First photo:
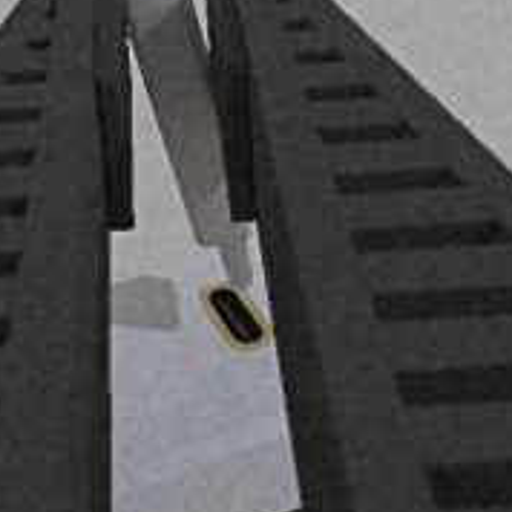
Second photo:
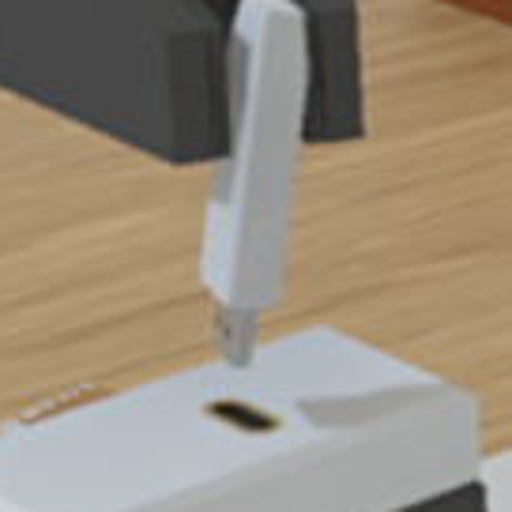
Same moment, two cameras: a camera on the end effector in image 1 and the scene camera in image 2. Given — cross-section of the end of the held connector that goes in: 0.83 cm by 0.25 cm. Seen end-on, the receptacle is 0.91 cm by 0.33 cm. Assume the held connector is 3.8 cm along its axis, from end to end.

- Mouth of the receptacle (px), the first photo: (235, 315)
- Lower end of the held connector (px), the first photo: (239, 262)
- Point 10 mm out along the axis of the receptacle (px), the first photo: (229, 234)
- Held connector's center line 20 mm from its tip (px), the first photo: (189, 103)
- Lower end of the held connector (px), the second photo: (230, 357)
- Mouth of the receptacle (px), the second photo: (242, 416)
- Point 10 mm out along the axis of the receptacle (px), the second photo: (236, 328)
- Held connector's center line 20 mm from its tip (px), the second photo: (253, 172)
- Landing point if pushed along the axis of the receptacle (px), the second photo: (234, 416)
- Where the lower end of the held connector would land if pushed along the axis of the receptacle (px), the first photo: (242, 316)
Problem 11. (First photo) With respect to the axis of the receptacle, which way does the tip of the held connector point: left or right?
Right
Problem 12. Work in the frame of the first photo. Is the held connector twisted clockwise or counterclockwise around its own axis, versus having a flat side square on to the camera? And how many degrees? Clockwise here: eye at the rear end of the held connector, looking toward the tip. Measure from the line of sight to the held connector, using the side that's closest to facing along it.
6 degrees clockwise
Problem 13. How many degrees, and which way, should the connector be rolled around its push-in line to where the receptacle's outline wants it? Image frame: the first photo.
21° counterclockwise.
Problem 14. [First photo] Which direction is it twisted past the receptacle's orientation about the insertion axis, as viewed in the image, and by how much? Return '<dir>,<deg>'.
clockwise,21
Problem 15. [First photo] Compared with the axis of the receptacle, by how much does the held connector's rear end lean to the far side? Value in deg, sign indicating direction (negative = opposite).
-4
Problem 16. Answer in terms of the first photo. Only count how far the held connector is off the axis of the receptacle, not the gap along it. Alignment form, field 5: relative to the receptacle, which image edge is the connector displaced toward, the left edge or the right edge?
Right edge
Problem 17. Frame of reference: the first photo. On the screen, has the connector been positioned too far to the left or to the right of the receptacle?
It has been positioned too far to the right.
